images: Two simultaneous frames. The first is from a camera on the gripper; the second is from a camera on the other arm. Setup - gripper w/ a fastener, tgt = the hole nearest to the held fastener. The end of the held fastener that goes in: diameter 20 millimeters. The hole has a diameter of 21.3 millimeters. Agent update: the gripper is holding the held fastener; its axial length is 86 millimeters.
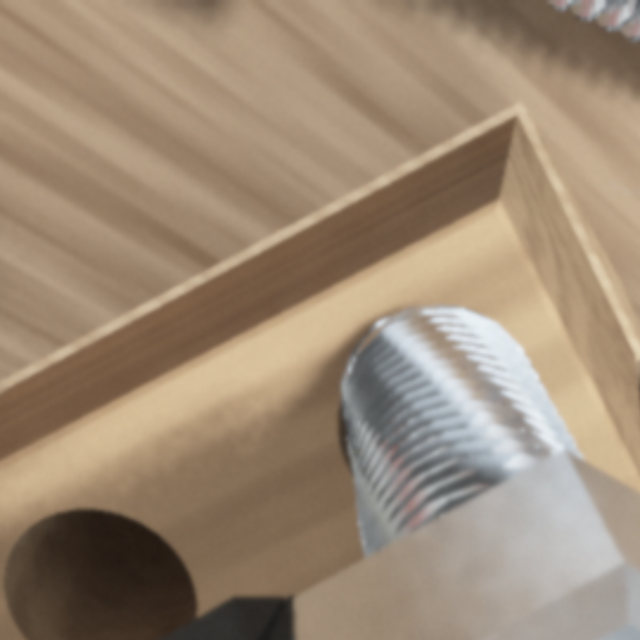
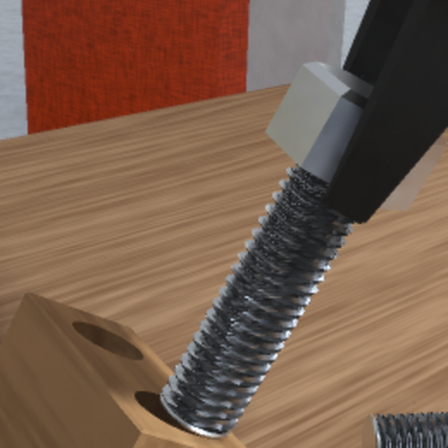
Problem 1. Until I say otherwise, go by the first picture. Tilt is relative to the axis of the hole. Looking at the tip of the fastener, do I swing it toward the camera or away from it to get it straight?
Toward
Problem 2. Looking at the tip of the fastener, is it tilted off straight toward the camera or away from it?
Away
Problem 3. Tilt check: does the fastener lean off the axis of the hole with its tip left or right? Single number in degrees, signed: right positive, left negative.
-10
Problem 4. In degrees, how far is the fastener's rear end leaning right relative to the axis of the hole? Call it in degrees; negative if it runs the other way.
10
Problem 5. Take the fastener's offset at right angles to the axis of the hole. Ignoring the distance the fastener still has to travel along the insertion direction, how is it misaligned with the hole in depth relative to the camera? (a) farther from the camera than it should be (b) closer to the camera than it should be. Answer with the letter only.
b
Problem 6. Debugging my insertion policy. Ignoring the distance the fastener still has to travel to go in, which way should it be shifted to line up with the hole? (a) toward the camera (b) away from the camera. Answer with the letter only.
b
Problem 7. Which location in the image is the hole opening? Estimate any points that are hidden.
(439, 431)
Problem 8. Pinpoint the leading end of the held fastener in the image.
(437, 395)
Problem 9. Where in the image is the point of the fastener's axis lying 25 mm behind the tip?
(467, 481)
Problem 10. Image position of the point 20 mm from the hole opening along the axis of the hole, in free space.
(422, 504)
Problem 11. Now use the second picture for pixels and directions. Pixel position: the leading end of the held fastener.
(194, 415)
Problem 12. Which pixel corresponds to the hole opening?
(174, 413)
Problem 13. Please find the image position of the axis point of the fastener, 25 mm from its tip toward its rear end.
(244, 330)
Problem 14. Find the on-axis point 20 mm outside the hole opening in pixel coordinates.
(212, 340)
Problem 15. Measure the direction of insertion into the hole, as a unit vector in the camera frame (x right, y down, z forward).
[-0.46, 0.87, 0.15]
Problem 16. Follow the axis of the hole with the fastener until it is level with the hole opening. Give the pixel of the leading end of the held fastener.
(191, 421)
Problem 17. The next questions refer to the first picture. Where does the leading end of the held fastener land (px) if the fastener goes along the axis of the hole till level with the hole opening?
(439, 390)
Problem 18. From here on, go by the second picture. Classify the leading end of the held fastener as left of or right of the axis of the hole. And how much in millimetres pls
4 mm right
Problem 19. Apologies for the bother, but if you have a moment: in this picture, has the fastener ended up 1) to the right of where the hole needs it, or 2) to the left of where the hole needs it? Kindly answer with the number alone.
1
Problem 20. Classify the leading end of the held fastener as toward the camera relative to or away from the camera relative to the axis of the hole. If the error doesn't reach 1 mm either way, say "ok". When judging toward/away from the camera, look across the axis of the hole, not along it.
ok
